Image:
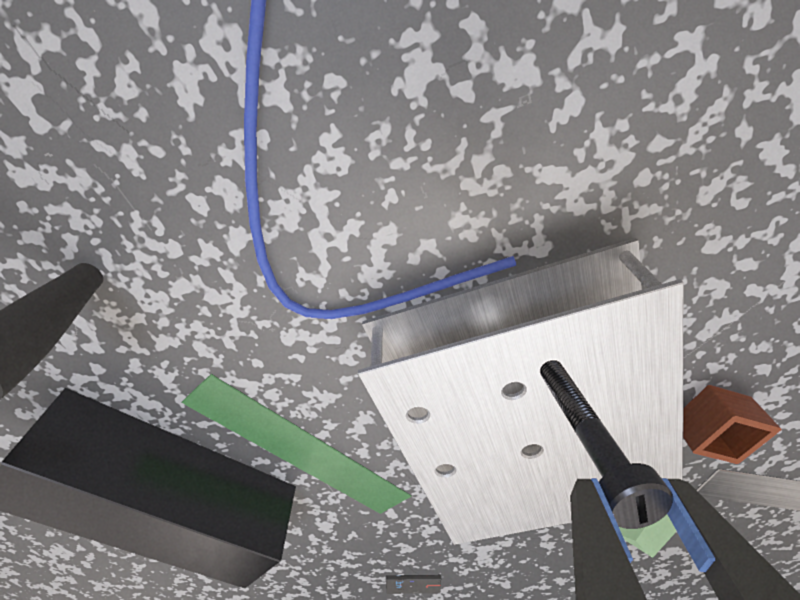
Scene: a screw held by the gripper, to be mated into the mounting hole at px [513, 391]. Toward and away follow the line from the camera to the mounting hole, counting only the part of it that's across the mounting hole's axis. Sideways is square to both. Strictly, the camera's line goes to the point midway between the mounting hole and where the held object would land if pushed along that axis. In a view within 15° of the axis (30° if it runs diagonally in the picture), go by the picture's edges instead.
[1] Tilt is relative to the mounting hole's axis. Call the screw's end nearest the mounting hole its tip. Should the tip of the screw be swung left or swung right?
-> It should be swung right.
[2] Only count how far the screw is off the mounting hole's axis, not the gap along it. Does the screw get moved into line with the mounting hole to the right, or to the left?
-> left
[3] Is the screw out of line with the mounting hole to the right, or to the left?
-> right
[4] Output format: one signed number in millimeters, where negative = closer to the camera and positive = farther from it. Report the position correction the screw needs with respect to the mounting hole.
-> 26
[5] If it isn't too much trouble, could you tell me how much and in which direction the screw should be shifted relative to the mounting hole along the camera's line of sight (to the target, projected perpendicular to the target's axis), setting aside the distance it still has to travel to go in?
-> 26 mm away from the camera
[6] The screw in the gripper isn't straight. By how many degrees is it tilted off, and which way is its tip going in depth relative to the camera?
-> 5°, tip away from the camera
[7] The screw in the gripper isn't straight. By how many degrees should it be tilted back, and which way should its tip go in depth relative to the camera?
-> 5°, tip toward the camera
